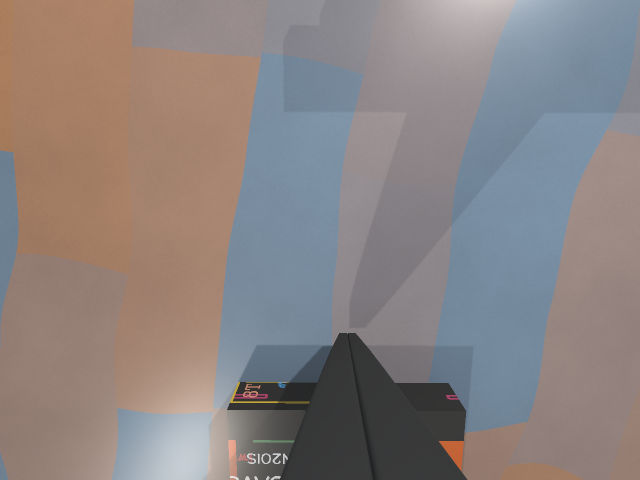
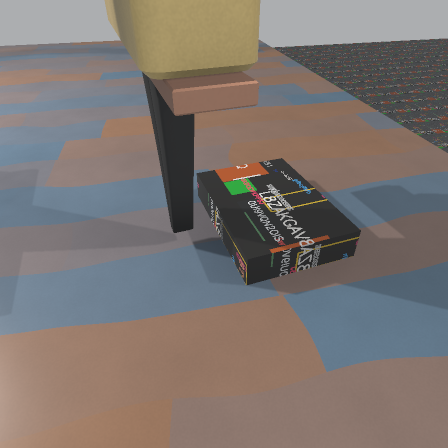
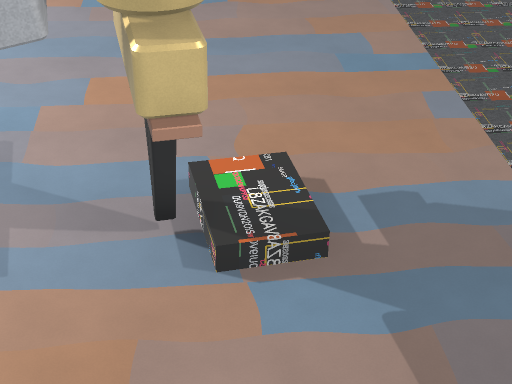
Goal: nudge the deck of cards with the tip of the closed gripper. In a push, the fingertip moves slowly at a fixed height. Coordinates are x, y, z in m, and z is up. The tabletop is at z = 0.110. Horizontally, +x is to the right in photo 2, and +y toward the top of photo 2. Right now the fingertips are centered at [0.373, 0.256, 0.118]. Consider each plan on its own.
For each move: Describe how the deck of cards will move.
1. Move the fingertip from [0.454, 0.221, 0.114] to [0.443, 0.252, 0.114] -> It slides, and turns counterclockwise by about 5° (seen from above).
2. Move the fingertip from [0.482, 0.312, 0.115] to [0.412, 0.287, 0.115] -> It slides, and turns counterclockwise by about 30° (seen from above).
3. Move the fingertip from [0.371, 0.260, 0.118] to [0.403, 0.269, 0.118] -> It slides along with almost no turn.
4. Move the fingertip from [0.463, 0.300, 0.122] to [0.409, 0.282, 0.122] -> It slides, and turns counterclockwise by about 30° (seen from above).
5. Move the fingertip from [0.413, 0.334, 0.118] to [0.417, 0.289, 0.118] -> It slides along with almost no turn.
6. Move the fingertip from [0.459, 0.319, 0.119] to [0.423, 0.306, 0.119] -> It slides, and turns counterclockwise by about 20° (seen from above).
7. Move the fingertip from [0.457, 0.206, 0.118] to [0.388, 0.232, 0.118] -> It slides, and turns clockwise by about 25° (seen from above).
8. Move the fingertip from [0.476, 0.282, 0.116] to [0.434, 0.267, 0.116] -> It slides, and turns clockwise by about 5° (seen from above).
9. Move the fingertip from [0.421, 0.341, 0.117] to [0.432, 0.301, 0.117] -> It slides, and turns clockwise by about 10° (seen from above).
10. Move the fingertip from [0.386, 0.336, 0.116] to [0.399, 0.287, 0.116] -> It slides, and turns counterclockwise by about 10° (seen from above).
